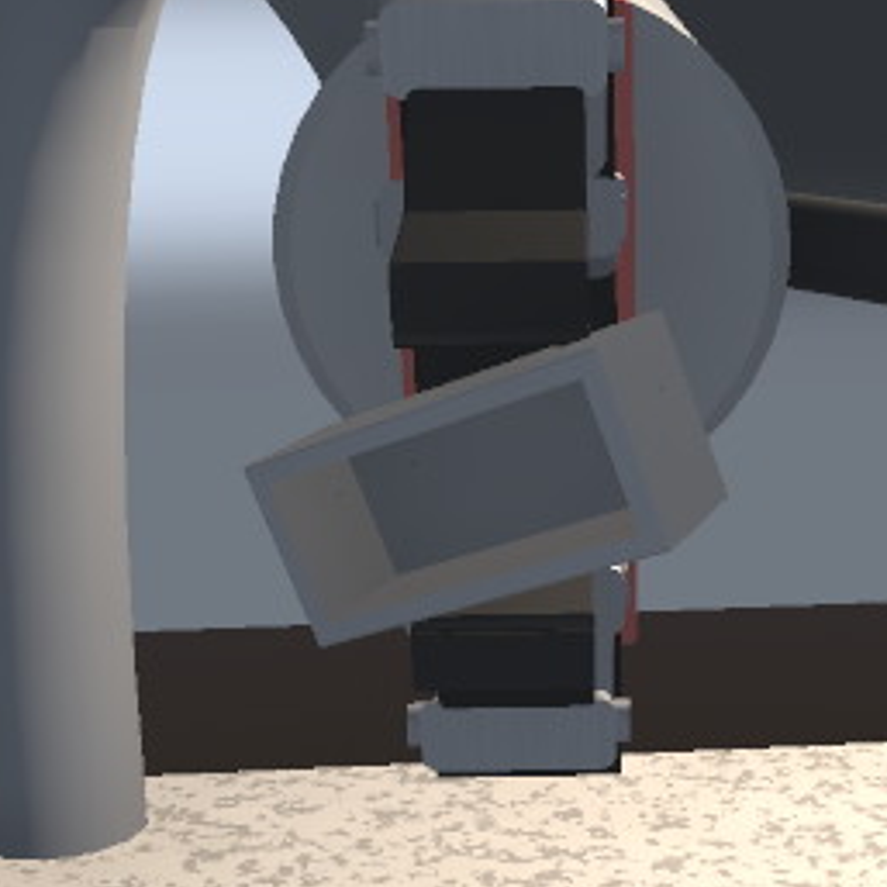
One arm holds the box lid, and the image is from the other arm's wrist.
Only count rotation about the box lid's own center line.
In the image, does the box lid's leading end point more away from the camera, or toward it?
Toward
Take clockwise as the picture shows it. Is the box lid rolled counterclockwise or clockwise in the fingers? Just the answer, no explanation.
Counterclockwise
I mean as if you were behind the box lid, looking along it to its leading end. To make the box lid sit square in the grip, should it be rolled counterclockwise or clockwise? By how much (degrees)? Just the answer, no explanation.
Counterclockwise, 21 deg
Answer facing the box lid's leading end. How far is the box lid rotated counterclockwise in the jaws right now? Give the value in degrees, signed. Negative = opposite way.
+21
